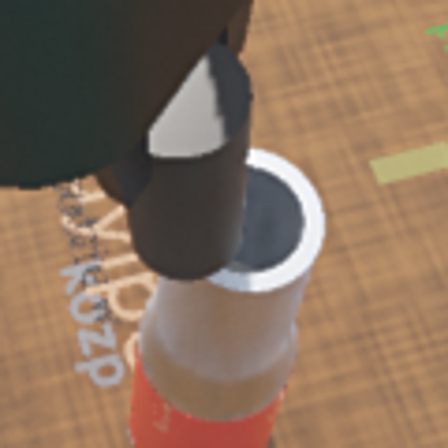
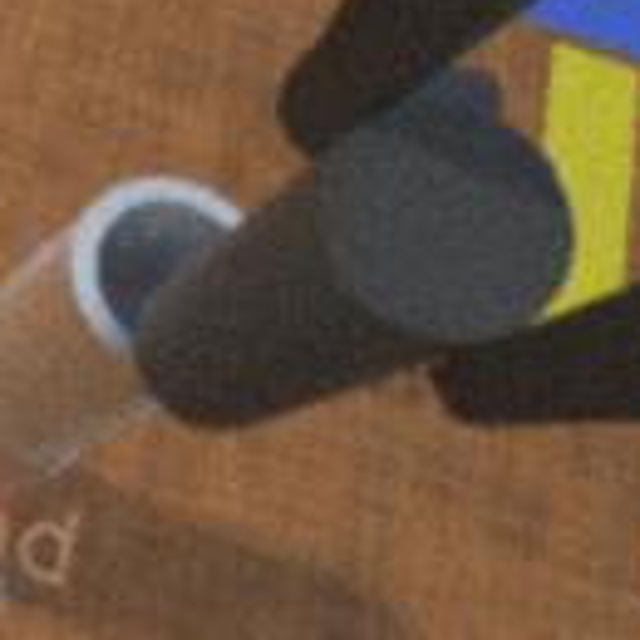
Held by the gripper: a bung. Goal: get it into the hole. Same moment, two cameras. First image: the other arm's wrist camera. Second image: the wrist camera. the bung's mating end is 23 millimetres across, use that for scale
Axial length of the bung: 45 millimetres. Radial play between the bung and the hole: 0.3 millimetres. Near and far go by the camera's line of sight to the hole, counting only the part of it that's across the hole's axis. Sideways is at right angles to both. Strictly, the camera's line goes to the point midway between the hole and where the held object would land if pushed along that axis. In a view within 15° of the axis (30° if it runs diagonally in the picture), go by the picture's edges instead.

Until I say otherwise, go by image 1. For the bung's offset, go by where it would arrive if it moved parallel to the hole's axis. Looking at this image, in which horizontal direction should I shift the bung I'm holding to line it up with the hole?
To the right.
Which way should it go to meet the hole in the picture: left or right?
Right
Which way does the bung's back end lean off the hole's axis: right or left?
left
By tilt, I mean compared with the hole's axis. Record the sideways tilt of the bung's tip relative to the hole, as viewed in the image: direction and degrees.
Right, 6°
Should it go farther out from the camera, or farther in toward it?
Farther out from the camera, 9.2 mm.
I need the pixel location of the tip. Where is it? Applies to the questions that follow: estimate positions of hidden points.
(186, 230)
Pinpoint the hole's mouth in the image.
(244, 217)
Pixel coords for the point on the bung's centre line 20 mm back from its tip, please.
(182, 174)
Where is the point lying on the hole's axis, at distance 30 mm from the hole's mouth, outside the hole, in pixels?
(261, 143)
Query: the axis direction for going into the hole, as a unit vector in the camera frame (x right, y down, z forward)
[0.00, 0.56, 0.83]
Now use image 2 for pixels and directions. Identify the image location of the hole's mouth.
(175, 277)
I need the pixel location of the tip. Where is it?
(214, 352)
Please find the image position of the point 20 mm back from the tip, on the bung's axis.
(298, 303)
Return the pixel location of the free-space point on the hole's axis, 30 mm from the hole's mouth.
(316, 181)
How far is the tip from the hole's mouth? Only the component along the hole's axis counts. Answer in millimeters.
8.5 mm
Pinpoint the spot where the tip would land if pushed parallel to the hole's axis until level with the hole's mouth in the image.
(178, 372)
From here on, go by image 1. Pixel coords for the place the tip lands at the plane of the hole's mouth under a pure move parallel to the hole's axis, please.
(183, 249)
